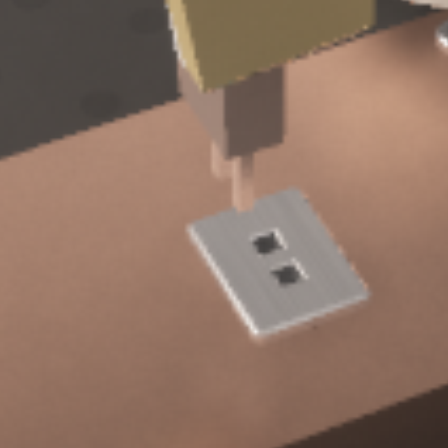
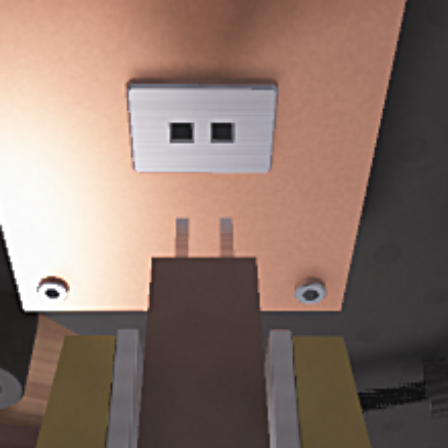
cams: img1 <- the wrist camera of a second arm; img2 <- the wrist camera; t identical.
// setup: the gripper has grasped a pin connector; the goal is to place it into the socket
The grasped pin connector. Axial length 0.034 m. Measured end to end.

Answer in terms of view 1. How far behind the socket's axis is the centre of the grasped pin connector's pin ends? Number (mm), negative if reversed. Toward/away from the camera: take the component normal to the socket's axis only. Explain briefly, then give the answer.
View 1: tip at [232, 189], socket at [277, 257]
View 2: tip at [204, 222], socket at [202, 132]
Let g be the gap along the axis, d the offset away from view 1's camera, and s the offset to the right in view 1
s ≈ -4.1 mm
In view 1 it looks 6.9 mm out along the axis: 0.71 g + 0.71 d + 0.01 s = 6.9
In view 2 it looks 0.3 mm across the axis (right is positive): -0.93 d + 0.36 s = 0.3
Solving: g = 11.7 mm, d = -1.9 mm
Final answer: -1.9
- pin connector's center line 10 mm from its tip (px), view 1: [231, 111]
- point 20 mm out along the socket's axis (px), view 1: [268, 109]
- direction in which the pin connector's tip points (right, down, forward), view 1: [-0.02, 0.59, 0.80]
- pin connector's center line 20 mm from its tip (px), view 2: [203, 351]
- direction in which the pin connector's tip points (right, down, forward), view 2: [0.00, -0.70, 0.71]
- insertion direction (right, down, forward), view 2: [0.00, -0.74, 0.68]
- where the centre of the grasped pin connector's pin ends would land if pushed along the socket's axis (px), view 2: [204, 161]
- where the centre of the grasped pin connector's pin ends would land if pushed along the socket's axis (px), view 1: [239, 273]

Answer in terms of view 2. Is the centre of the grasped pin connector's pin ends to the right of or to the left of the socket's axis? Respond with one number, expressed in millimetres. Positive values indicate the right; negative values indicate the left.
+0.3
